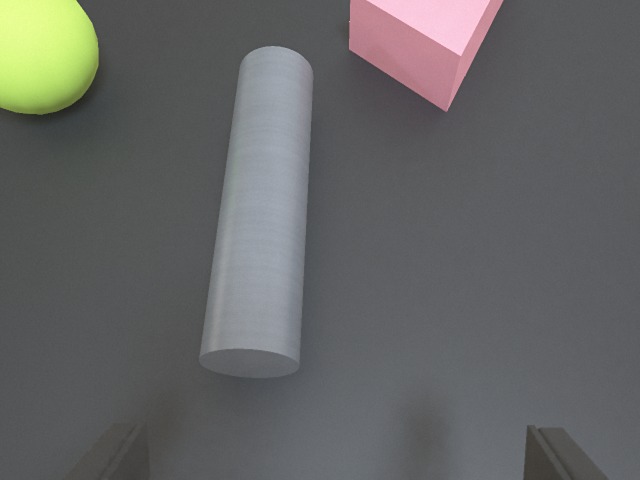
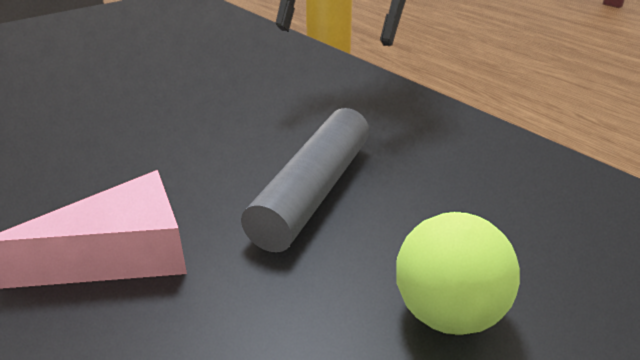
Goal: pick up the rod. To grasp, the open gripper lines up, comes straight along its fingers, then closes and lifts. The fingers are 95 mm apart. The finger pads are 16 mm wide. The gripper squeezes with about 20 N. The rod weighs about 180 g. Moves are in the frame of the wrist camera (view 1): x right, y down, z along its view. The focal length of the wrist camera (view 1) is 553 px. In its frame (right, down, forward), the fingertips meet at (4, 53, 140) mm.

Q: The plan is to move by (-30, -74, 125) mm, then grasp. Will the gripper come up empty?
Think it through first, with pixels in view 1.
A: Open fingertips: (166, 196) and (364, 196)
Their height above the table: 16 mm
Way in: clear.
The fingers overlap it by 37 mm from their tips.
Width at the pads: 39 mm
Once gripped, the pads press on it head-on.
Weight: about 180 g
Center of mass: (265, 198)
The pads can hold that.
Answer: No
